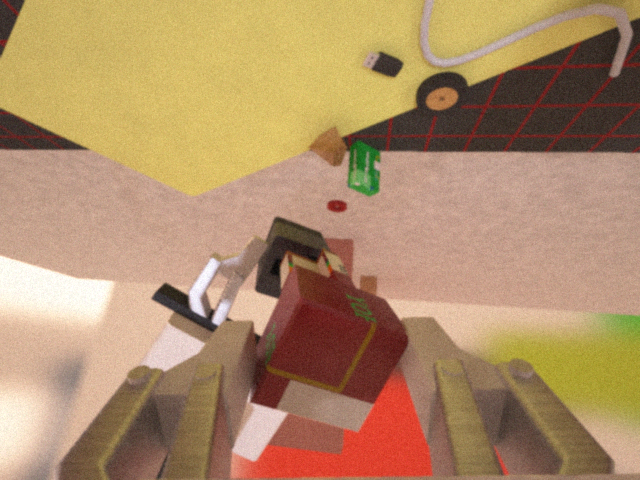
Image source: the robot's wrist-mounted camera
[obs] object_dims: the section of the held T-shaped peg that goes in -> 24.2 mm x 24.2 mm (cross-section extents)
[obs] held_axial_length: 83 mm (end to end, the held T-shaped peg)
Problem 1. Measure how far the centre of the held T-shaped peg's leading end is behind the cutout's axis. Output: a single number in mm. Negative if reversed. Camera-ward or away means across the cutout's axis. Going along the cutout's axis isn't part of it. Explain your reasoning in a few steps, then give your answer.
Tip at [305, 265], cutout at [294, 273]
Gap along the axis ≈ 11.9 mm
Pushed straight in, it lands at [303, 257]
Its miss has a component of 13.7 px toward the viewer
Scale that way ≈ 1.71 px/mm
Offset = 13.7 / 1.71 = 8.0 mm
Answer: -8.0
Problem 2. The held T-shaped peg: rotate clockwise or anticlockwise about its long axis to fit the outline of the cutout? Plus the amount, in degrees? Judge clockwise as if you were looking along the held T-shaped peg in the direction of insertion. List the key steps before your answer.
Across its tip, its midline runs from [285, 257] to [324, 272]
Matched to the cutout, that would run from [285, 258] to [324, 271]
So it's rolled about 2° clockwise
Answer: anticlockwise, 2°
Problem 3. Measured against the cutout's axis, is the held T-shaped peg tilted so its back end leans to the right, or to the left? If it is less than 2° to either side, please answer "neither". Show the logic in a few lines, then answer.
Tip at [305, 265]
50 mm back along its center line: [317, 312]
If it were straight, that would be at [318, 312]
The difference has a component of 0.8 px to the left
At about 2.74 px/mm, that's 0.8 / 2.74 = 0.3 mm
Its back end leans asin(0.3 / 50) = 0° that way
Answer: neither
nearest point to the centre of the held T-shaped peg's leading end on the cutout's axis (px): [296, 282]
